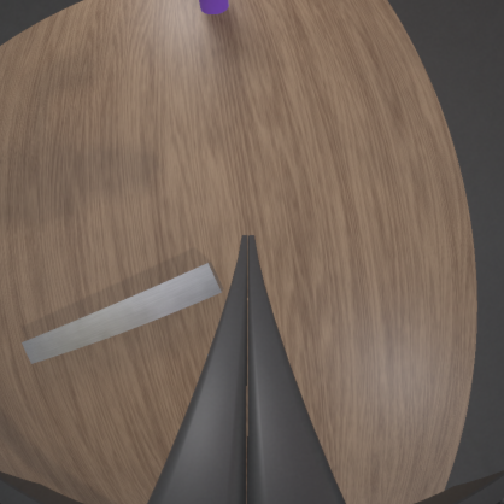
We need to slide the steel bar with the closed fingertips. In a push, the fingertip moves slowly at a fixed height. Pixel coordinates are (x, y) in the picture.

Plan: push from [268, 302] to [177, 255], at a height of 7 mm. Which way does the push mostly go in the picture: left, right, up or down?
left

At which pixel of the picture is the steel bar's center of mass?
[103, 323]

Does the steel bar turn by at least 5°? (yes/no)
yes
